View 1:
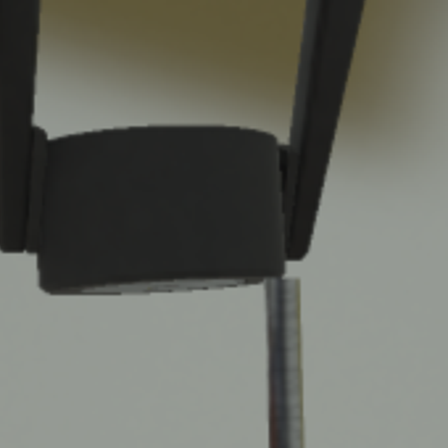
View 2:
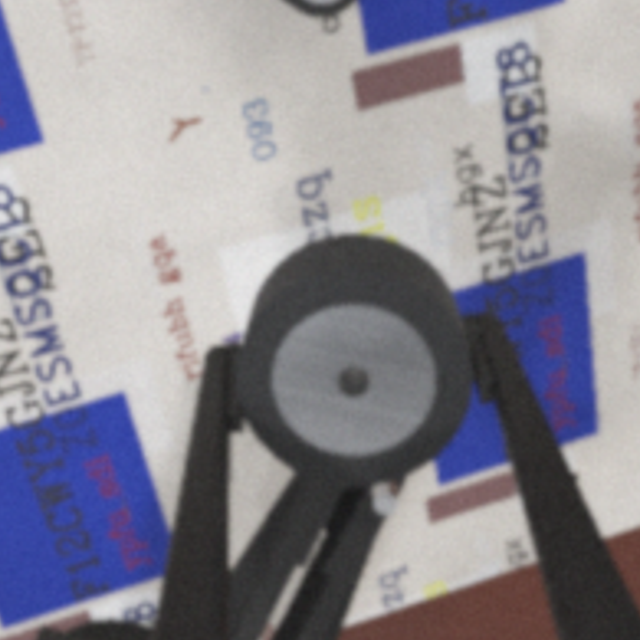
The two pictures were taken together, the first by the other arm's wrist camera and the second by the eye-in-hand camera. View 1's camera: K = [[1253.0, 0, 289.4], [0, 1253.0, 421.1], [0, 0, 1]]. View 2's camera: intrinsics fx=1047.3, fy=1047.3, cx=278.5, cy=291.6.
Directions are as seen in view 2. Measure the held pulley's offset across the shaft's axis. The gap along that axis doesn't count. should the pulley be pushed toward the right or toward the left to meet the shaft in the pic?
toward the right
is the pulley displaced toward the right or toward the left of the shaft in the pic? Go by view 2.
toward the left
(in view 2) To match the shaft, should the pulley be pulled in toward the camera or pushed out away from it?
Pushed out
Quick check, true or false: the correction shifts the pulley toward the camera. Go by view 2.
False
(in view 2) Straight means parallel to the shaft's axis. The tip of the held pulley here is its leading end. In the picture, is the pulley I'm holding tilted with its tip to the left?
No
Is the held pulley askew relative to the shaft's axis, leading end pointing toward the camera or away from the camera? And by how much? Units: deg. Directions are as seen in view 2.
1° away
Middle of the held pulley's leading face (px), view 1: x=164, y=286
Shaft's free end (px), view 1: x=281, y=278
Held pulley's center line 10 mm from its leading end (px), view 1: x=158, y=204
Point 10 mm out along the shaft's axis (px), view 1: x=278, y=179
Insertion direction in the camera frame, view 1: [0.03, 1.00, 0.06]
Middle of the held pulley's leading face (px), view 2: x=354, y=333
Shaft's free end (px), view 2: x=386, y=504
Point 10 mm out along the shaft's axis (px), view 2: x=390, y=541
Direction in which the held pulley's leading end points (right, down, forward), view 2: [0.07, -0.33, 0.94]
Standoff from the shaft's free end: 0.1 cm
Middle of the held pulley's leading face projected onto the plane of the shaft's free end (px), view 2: x=353, y=331
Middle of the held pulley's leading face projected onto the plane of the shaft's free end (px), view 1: x=164, y=292
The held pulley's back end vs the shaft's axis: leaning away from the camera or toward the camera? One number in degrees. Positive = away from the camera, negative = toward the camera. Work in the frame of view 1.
0
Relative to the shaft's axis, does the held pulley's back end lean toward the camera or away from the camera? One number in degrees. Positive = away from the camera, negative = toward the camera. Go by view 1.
0
